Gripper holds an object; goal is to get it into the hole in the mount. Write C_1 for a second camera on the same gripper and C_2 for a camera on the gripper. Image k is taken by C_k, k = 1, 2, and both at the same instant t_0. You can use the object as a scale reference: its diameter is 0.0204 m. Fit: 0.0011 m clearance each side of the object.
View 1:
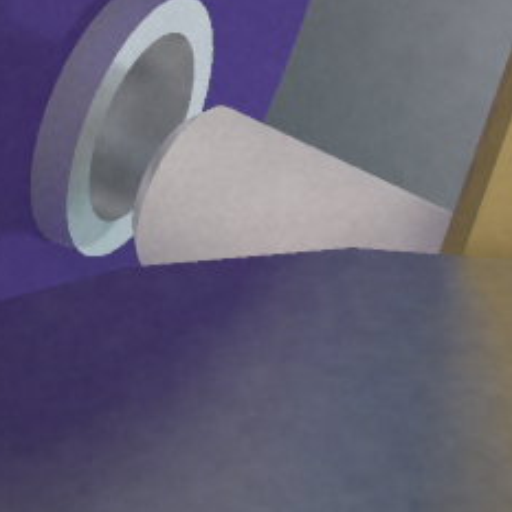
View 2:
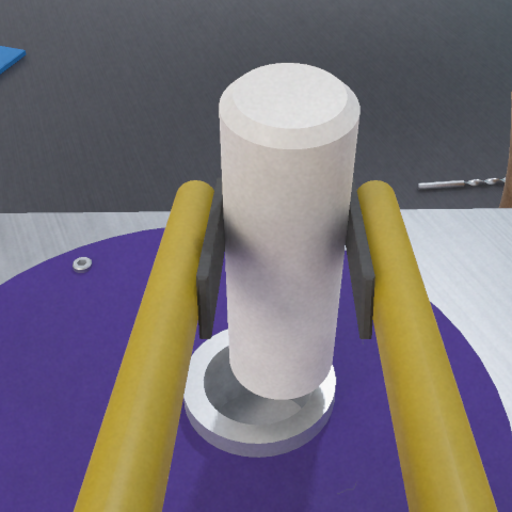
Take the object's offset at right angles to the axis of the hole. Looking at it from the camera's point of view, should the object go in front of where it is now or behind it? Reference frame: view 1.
front
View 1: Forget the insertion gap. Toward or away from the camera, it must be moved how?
Toward the camera
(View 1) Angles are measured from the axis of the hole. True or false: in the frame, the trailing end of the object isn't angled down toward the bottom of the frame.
False
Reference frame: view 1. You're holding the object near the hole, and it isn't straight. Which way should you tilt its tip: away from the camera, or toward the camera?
toward
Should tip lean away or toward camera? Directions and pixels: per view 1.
toward
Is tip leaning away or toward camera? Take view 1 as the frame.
away
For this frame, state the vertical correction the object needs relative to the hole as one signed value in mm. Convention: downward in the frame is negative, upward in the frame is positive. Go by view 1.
+4.2 mm
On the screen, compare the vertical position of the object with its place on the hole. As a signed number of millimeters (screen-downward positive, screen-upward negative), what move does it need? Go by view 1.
-4.2 mm
